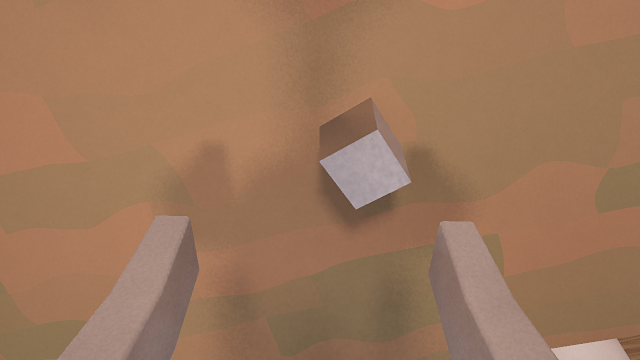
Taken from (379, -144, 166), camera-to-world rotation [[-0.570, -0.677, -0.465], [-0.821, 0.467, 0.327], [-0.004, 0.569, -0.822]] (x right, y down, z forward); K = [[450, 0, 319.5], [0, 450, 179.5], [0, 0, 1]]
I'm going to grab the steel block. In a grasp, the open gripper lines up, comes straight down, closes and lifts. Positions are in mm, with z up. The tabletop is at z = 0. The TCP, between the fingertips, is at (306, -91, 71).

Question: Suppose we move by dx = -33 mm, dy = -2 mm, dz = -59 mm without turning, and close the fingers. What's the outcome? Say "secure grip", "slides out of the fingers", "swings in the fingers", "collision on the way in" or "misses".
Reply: slides out of the fingers

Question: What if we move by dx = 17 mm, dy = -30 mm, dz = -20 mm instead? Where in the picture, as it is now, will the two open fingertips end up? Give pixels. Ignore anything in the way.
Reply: (247, 117) and (487, 122)

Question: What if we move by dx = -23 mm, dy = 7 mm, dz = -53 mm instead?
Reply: (251, 197) and (417, 200)

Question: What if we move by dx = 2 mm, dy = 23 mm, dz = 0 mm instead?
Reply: (135, 273) and (363, 277)
